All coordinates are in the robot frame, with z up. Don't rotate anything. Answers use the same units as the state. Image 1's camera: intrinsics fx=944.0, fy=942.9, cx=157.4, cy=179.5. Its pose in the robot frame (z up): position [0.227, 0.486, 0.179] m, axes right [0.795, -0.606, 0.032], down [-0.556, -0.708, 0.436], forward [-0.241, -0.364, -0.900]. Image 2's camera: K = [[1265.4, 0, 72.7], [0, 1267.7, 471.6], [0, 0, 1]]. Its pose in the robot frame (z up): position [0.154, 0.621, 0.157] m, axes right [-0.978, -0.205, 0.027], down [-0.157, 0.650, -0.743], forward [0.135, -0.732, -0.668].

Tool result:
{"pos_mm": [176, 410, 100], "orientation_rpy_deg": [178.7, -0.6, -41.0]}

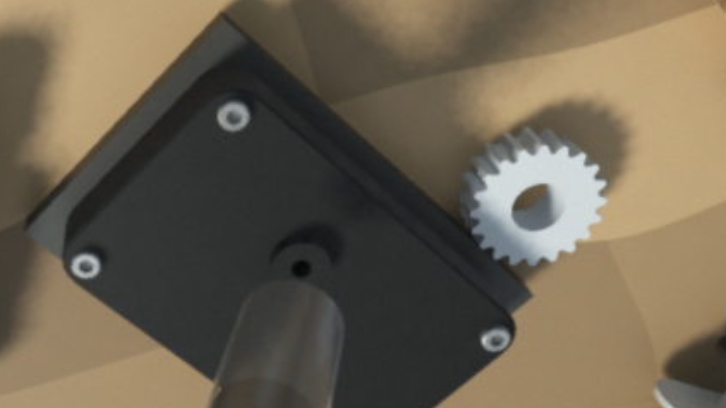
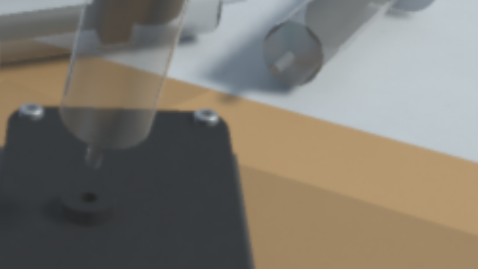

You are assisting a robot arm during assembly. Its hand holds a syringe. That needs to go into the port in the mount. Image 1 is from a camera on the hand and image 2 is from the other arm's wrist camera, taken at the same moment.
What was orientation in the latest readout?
[178.7, -0.6, -41.0]
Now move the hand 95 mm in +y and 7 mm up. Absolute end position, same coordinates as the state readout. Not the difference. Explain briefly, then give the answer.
Now at [176, 410, 100]
Move by [0, 95, 7]
x: 176 + 0 = 176
y: 410 + 95 = 505
z: 100 + 7 = 107
Final answer: [176, 505, 107]
